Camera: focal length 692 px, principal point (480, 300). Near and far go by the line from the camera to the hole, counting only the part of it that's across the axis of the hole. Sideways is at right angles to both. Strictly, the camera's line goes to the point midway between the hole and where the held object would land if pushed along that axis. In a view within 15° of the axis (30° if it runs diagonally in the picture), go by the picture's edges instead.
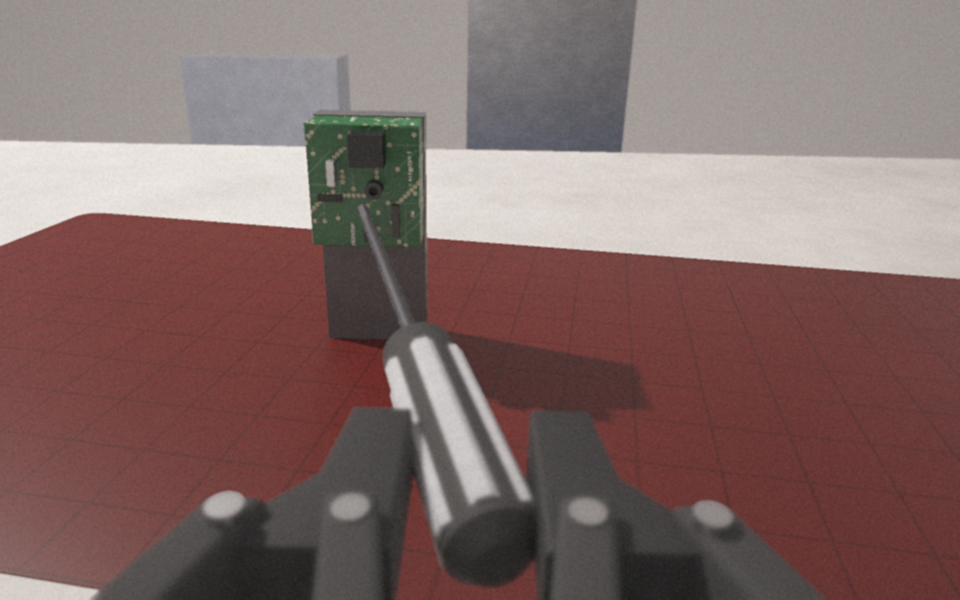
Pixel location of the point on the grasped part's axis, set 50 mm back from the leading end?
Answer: (390, 281)
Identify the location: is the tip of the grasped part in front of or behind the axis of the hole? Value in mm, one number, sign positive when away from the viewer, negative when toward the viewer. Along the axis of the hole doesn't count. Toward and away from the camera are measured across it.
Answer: -0.5
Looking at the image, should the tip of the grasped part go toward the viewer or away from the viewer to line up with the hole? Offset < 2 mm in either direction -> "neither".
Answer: neither
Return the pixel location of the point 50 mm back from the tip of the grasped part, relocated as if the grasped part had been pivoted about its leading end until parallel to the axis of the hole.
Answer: (328, 268)
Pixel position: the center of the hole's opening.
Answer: (373, 191)
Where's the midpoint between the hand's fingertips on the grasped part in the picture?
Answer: (470, 445)
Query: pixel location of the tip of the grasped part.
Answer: (362, 208)
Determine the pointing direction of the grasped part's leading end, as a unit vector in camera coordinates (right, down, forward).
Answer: [-0.28, -0.45, 0.85]
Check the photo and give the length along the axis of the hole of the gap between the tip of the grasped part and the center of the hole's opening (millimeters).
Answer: 22.2 mm
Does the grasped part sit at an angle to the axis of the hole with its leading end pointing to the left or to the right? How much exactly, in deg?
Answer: Left, 16°
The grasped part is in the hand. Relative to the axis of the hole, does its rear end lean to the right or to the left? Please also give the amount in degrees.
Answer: Right, 16°
